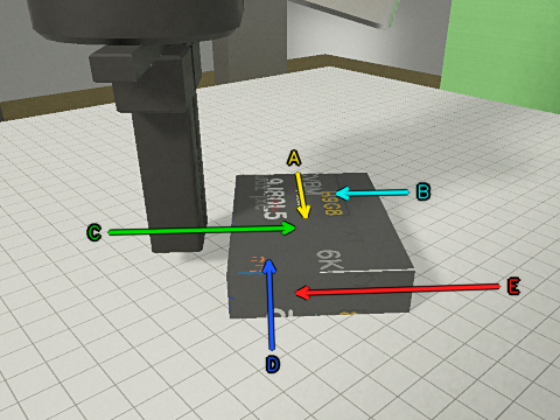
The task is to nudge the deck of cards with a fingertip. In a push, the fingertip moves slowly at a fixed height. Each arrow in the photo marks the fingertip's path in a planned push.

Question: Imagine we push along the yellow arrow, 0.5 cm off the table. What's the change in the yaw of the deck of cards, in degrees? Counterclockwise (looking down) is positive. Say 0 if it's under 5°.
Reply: 0
